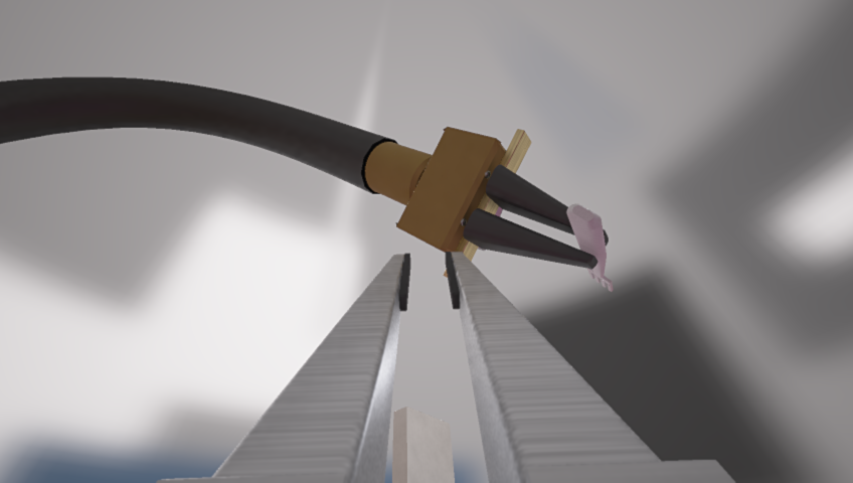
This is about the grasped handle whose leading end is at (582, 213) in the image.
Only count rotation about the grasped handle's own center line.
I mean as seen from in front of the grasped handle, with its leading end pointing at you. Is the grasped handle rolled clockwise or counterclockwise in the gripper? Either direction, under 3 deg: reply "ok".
clockwise

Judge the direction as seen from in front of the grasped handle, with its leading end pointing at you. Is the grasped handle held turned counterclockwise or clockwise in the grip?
clockwise
